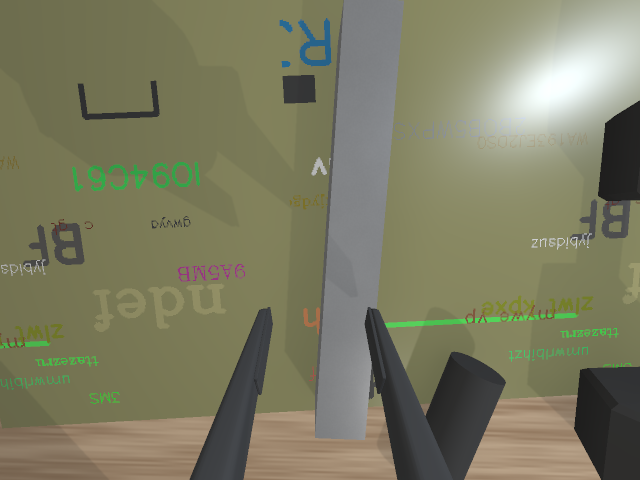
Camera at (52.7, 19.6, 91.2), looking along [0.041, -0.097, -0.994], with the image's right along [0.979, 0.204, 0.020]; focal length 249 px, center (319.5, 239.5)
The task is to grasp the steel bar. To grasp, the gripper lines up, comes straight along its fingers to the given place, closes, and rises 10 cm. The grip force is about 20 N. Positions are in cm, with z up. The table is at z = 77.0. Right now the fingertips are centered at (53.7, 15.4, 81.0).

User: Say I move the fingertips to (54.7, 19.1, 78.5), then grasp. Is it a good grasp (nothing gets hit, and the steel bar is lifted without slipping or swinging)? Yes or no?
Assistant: Yes

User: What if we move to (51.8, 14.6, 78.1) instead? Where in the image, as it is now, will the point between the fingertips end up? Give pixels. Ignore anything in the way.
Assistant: (281, 302)

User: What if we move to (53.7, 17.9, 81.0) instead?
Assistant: (330, 259)

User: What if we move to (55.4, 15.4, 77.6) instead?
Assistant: (347, 296)
